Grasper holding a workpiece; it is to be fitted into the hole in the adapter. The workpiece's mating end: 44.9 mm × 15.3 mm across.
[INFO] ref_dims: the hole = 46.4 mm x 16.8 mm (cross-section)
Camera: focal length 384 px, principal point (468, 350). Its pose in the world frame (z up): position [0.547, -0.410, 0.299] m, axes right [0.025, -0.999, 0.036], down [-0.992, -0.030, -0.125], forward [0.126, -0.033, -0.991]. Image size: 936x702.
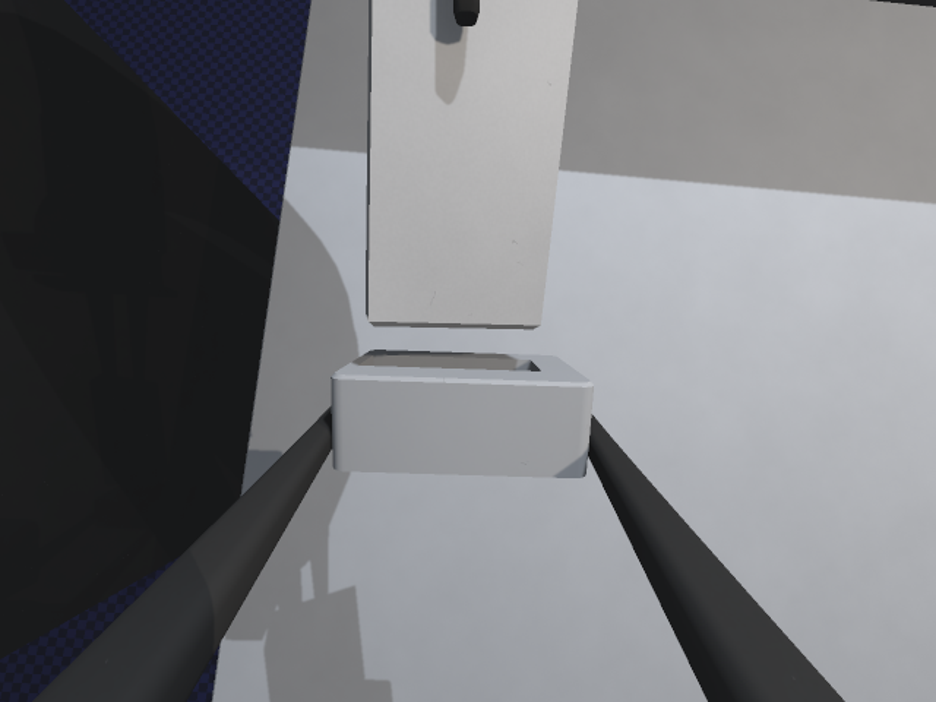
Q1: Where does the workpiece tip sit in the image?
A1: (452, 324)

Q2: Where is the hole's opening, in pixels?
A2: (451, 362)

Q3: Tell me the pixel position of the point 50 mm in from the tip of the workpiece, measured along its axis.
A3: (465, 118)

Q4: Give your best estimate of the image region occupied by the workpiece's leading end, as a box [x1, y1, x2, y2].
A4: [370, 318, 533, 329]

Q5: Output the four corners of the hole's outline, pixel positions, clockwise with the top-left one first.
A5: (358, 365), (373, 354), (530, 359), (541, 371)

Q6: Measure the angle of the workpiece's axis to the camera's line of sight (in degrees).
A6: 81 deg

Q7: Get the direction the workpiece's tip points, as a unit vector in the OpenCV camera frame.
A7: [-0.07, 0.97, 0.22]

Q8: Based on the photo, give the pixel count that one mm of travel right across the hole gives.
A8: 3.7

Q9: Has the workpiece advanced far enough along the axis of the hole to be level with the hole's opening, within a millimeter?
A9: No

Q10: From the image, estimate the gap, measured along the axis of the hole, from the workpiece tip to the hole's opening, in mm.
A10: 10.5 mm

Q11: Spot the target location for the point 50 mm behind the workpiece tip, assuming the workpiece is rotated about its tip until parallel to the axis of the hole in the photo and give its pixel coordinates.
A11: (458, 124)

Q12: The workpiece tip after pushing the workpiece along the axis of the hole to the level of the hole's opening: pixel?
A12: (451, 362)

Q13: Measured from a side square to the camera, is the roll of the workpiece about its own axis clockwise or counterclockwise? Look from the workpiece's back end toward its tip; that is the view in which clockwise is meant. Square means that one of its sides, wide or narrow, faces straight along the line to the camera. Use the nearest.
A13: Counterclockwise

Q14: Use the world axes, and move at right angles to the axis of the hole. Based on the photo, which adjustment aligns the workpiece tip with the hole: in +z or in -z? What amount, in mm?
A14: Unclear from this view: somewhere between 8.0 mm -z and 2.0 mm +z. A closer look or another angle would help.

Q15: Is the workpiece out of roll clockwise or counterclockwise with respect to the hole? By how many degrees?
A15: Counterclockwise, 17 deg

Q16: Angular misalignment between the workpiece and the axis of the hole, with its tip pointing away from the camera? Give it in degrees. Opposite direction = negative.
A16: 4

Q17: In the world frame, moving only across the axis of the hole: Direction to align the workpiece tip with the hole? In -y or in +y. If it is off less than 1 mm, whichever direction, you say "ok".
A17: ok

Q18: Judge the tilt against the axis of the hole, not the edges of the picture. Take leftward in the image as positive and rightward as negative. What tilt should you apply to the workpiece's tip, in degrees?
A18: -2°

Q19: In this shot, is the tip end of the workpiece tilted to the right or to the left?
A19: It's tilted to the left.

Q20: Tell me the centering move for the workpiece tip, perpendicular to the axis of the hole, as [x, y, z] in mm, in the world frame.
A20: [0.0, 0.0, 0.0]

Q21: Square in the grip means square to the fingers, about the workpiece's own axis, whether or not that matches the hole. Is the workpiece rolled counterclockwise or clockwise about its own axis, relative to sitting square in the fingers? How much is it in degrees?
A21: Counterclockwise, 17 deg

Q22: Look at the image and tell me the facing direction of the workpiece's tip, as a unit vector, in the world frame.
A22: [-0.94, 0.03, -0.34]

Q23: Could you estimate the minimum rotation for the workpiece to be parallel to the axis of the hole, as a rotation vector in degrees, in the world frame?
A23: [-1, 4, 2]
